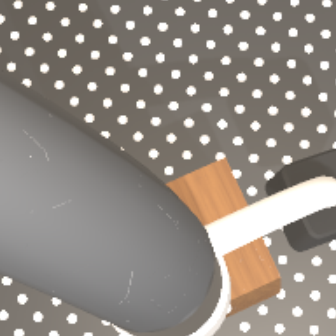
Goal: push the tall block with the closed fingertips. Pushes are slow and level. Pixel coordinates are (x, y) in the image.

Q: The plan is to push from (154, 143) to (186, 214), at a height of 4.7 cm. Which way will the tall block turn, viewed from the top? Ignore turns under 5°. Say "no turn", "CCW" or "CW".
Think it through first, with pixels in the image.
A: In the image, it goes mostly down.
The center of mass is at (224, 241).
The push's line passes left of the center of mass.
Pushing down, left of the center of mass, turns it counterclockwise.
Answer: CCW
